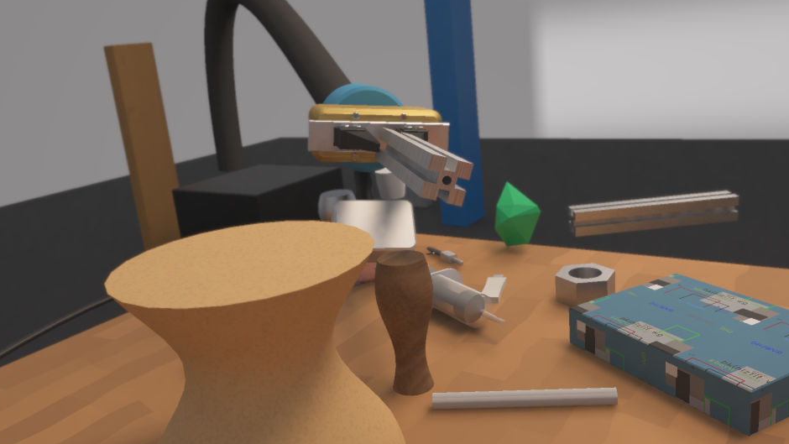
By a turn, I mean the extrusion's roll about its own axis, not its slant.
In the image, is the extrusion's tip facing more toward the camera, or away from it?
Toward
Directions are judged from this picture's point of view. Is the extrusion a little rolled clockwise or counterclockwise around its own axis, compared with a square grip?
Clockwise
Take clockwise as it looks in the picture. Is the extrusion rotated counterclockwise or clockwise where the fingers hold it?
Clockwise
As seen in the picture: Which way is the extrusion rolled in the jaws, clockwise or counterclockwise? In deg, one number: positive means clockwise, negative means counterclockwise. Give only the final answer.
13
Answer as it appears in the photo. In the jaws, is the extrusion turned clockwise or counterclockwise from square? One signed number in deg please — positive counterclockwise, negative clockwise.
-13
